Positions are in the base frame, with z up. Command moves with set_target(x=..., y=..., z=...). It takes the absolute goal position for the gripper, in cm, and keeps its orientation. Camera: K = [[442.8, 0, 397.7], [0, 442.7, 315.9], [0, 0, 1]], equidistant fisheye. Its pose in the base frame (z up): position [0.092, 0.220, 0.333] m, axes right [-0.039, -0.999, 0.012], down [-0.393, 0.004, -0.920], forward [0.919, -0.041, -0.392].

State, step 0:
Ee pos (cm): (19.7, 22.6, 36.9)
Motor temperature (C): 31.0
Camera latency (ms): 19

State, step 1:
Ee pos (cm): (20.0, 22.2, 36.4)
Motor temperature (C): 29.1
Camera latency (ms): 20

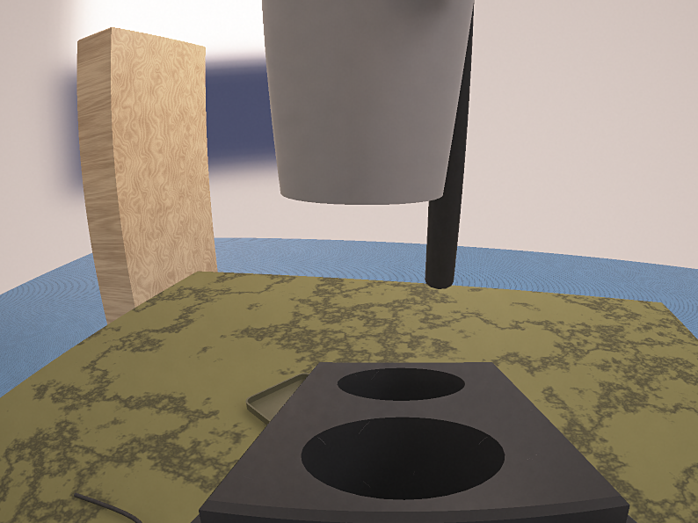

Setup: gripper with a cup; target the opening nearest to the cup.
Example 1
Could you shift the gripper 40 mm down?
set_target(x=20.0, y=22.2, z=32.4)

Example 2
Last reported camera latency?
20 ms

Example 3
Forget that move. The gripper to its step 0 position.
set_target(x=19.7, y=22.6, z=36.9)
